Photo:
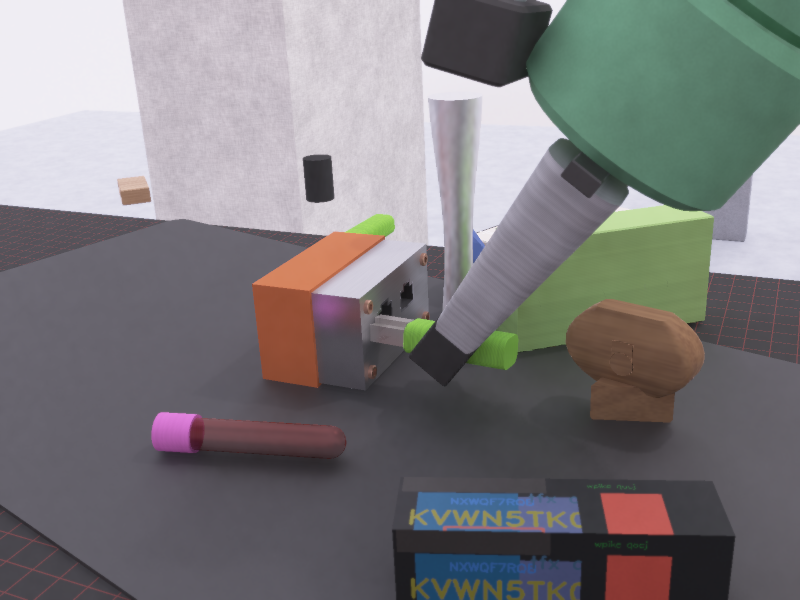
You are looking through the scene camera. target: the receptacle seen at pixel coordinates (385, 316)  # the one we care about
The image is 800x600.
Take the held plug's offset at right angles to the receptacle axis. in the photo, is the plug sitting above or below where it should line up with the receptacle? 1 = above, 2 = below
2
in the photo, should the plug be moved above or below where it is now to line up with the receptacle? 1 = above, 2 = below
1
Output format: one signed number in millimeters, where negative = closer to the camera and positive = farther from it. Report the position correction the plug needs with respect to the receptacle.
7.5
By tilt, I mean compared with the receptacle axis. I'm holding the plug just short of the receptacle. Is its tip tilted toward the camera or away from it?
Away from the camera.
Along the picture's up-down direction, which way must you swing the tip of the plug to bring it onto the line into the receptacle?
Downward
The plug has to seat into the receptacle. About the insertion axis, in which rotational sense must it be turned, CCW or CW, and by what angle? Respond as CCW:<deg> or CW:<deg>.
CCW:8.7
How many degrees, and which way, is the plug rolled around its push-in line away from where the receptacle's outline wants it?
8.7° clockwise.
